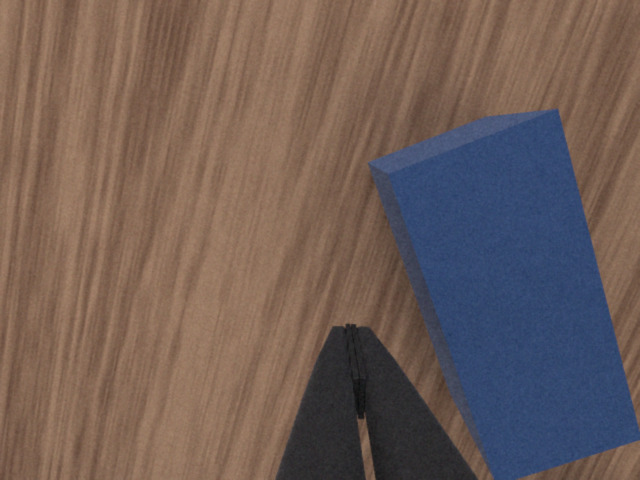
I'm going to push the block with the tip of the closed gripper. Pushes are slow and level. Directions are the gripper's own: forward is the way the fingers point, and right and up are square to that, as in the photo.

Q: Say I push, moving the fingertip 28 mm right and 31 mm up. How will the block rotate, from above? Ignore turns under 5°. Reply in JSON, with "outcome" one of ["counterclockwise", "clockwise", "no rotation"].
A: {"outcome": "clockwise"}

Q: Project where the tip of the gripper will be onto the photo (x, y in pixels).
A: (459, 237)

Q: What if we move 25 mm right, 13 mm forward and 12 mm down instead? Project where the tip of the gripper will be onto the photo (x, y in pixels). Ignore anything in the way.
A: (425, 360)

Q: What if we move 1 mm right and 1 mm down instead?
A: (354, 343)

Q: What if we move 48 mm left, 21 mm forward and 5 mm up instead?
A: (198, 295)
